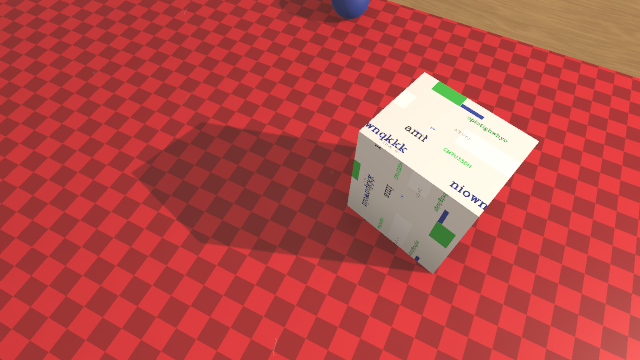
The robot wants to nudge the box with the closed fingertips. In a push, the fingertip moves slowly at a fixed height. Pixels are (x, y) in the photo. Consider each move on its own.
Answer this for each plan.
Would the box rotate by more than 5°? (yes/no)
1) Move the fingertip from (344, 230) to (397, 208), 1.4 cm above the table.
no
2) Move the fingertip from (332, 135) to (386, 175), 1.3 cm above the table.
no
